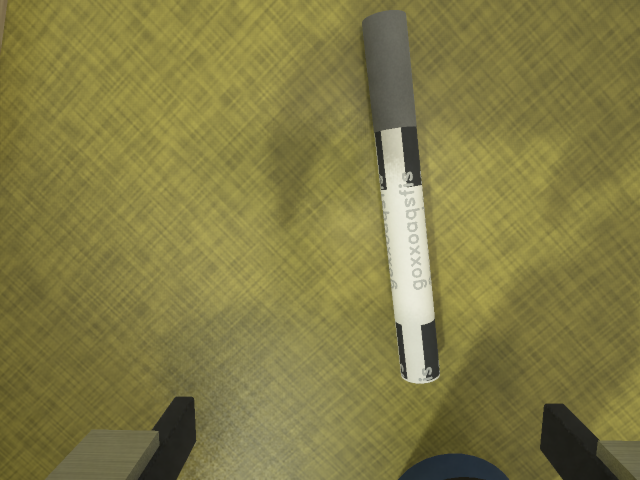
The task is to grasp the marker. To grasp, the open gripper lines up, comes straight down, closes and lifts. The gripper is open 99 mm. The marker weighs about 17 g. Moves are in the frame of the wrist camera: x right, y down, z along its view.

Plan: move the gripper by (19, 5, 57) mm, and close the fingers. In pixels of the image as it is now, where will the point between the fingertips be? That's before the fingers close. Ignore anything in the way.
(395, 374)

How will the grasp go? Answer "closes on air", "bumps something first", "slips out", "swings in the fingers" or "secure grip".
secure grip
